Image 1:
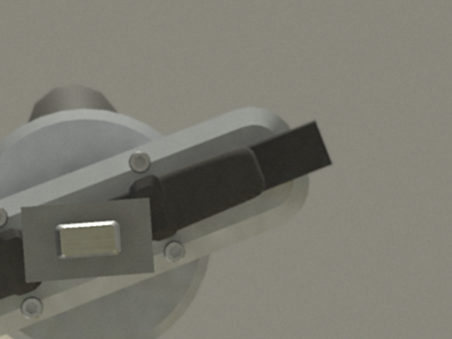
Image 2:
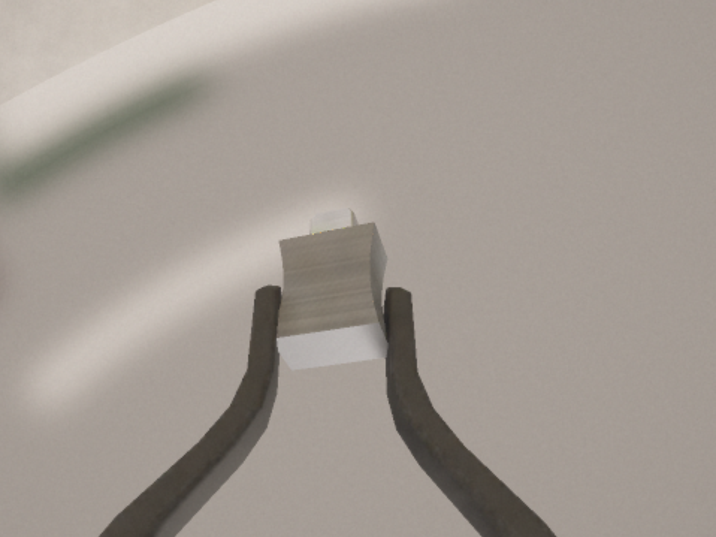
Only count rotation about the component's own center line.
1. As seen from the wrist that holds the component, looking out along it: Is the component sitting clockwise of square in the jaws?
No
